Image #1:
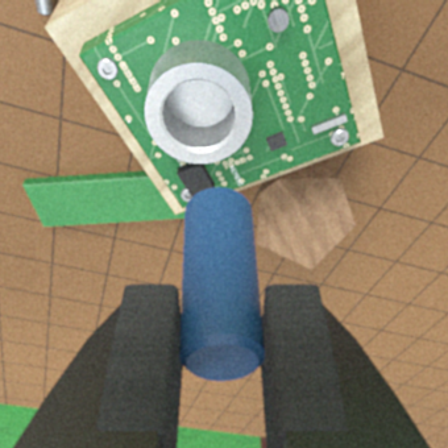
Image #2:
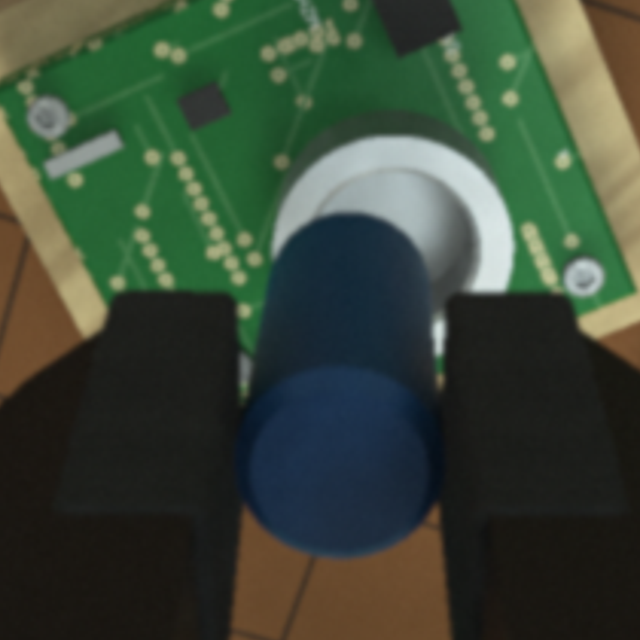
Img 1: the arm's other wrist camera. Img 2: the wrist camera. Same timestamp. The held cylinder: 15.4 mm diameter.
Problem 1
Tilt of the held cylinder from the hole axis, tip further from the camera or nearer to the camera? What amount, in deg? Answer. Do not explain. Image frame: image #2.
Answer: 1° further
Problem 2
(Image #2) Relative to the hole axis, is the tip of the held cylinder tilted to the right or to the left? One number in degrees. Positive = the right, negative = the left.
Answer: 1
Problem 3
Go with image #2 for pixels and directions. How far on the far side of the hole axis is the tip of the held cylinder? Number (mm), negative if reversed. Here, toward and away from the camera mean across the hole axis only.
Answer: -6.8
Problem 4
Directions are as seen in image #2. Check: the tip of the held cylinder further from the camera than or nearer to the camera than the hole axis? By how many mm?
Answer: 6.8 mm nearer
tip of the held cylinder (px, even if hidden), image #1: (218, 210)
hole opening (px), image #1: (198, 118)
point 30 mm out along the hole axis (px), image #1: (195, 192)
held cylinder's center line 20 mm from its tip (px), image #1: (220, 276)
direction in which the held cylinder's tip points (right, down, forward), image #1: [-0.02, -0.79, 0.61]
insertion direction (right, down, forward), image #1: [0.00, -0.79, 0.62]
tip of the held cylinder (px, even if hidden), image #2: (349, 284)
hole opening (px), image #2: (392, 252)
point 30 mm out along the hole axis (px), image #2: (401, 353)
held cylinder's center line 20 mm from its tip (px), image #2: (345, 363)
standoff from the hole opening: 28.3 mm
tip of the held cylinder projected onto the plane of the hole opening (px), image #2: (349, 197)
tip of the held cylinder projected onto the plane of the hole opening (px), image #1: (218, 140)
